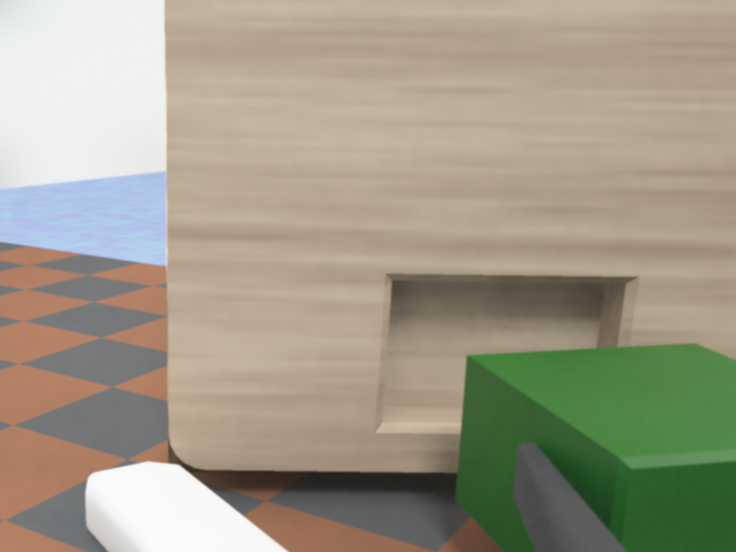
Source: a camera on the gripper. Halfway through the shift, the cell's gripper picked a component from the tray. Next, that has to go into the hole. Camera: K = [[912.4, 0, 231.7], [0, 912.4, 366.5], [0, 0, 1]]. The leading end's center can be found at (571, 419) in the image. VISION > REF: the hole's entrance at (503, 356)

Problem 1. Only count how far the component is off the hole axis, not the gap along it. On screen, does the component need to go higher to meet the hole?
Yes
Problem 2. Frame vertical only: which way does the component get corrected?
Toward the top
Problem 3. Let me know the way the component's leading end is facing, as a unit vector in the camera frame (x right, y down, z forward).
[-0.17, -0.29, 0.94]
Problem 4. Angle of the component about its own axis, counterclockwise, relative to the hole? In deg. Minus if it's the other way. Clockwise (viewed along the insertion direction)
+1
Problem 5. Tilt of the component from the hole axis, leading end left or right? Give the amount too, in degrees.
10° left
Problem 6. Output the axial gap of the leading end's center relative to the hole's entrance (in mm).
14.1
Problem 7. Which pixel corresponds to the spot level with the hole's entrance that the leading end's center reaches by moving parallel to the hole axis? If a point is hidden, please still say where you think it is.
(541, 389)
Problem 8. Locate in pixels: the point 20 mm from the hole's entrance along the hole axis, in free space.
(543, 396)
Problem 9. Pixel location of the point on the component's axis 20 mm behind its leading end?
(651, 472)
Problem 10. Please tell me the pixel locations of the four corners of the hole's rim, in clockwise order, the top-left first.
(393, 282), (629, 284), (609, 427), (383, 425)
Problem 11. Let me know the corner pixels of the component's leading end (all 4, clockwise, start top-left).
(469, 358), (684, 347), (664, 475), (459, 491)
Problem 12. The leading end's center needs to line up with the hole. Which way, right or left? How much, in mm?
6.7 mm left
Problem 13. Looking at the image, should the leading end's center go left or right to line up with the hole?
Left
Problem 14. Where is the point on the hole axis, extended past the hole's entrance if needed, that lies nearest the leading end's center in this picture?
(530, 383)
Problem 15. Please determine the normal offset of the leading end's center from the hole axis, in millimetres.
8.8
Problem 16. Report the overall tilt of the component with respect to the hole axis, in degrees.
10
